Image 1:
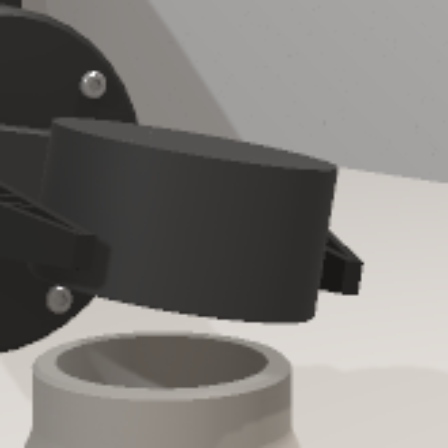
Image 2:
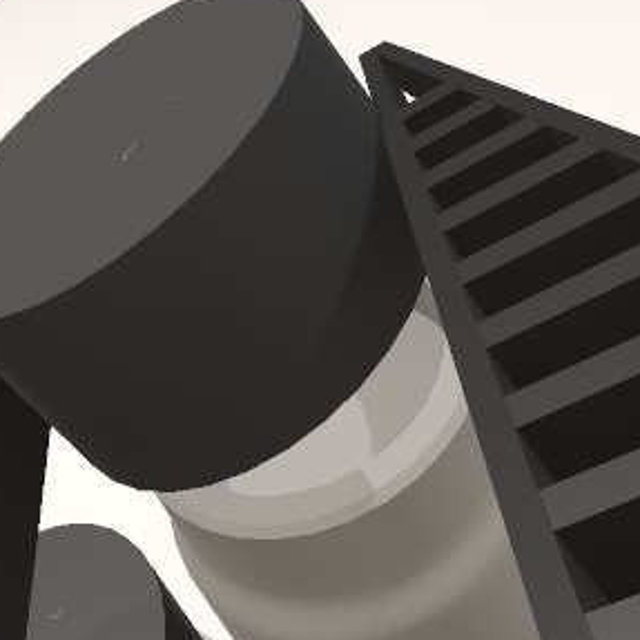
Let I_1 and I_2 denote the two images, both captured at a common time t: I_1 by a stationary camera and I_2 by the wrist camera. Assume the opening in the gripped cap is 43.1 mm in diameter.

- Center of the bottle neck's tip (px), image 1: (161, 361)
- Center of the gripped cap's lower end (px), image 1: (171, 292)
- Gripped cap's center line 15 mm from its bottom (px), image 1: (185, 201)
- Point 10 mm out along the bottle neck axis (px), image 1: (161, 300)
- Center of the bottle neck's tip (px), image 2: (293, 353)
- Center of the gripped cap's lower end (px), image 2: (240, 285)
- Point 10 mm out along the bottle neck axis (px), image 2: (259, 289)
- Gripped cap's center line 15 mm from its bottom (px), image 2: (160, 192)
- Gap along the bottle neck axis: 11.2 mm
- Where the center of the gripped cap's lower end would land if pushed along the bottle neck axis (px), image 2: (278, 356)
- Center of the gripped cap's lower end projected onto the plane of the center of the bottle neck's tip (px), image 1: (171, 360)
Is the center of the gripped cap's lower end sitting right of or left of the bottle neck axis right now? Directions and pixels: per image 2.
Left
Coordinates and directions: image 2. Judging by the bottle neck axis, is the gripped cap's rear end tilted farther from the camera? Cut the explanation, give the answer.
Yes
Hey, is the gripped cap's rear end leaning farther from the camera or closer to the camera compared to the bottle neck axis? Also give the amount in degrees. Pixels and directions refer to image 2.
3° farther
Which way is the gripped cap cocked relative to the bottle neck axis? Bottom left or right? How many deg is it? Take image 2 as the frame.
10° right
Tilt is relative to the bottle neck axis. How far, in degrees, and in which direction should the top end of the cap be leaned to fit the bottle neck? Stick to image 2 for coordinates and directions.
10° to the right
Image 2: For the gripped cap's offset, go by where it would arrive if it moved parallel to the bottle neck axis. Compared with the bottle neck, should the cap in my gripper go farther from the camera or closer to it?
It should go closer to the camera.
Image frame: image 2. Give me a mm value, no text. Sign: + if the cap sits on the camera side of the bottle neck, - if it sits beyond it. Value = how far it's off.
-0.7
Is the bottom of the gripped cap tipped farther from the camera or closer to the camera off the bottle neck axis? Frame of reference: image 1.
Closer
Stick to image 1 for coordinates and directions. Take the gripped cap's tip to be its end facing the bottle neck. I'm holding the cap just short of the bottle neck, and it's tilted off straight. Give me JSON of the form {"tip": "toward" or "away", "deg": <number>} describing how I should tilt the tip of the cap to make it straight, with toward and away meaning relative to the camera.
{"tip": "away", "deg": 5}
